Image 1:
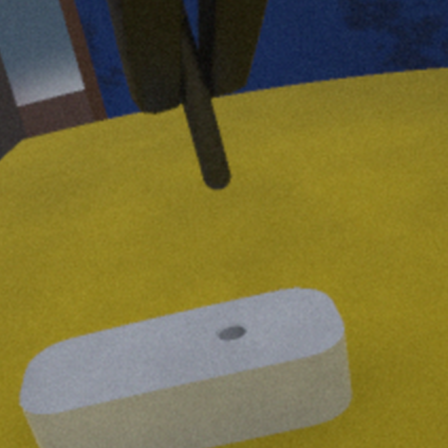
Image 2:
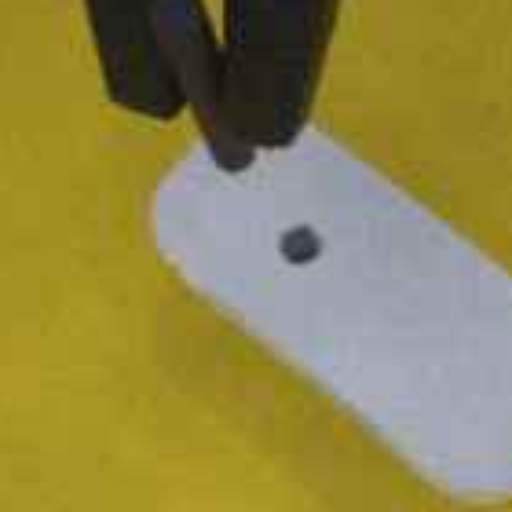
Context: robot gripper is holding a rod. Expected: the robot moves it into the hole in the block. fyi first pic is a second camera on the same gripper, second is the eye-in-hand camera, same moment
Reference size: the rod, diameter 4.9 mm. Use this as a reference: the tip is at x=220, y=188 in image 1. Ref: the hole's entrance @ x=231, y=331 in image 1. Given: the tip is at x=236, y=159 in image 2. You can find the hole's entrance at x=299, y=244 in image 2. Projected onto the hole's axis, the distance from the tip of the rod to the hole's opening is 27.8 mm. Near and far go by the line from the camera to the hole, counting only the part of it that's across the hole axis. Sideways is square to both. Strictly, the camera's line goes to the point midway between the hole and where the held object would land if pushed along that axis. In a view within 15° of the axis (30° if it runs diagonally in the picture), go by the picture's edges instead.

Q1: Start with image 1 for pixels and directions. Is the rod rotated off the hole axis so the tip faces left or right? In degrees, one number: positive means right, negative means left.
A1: 2.1

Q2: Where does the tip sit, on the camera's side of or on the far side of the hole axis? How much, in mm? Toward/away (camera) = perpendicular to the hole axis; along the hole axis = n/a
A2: 1.5 mm to the far side

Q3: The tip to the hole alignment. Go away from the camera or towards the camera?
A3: towards

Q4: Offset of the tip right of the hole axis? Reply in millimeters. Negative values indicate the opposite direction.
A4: 3.6
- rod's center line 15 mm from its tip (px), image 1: x=198, y=108
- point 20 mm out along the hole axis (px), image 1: x=210, y=236
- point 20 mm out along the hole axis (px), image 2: x=279, y=192
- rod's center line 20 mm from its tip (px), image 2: x=208, y=88
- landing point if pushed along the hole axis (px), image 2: x=271, y=236
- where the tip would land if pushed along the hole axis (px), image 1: x=249, y=323

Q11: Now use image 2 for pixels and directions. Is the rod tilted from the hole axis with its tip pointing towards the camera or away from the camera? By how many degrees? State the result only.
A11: 1.8° away

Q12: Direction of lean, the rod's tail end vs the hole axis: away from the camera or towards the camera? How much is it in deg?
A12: 1.8° towards
